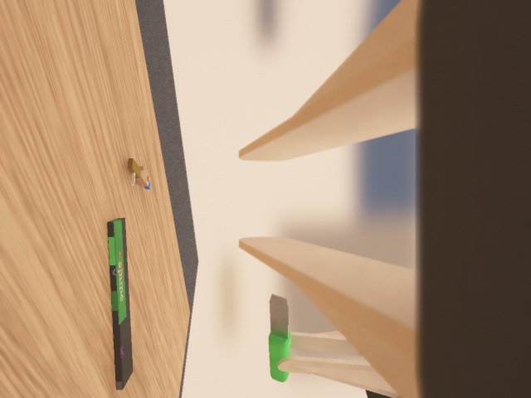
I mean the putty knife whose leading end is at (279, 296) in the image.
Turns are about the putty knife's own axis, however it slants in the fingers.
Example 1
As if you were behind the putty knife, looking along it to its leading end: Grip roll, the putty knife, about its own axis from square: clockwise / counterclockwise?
Counterclockwise
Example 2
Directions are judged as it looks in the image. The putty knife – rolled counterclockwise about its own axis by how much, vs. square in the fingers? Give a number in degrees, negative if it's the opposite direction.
-28
